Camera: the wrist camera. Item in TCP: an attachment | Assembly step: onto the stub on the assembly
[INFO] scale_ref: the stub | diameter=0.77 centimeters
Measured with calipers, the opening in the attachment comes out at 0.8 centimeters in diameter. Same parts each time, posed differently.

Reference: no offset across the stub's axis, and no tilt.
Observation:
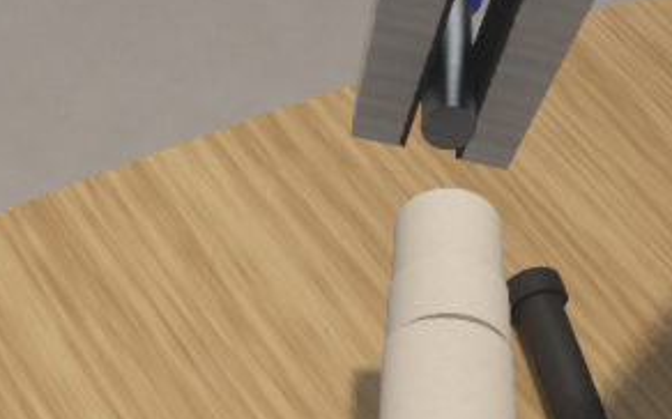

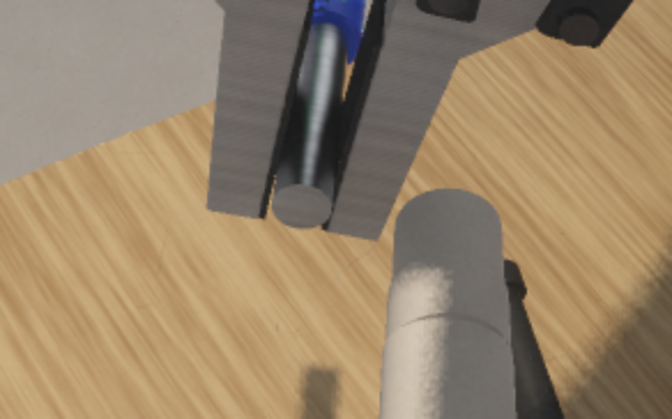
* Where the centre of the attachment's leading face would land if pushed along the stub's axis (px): (448, 213)
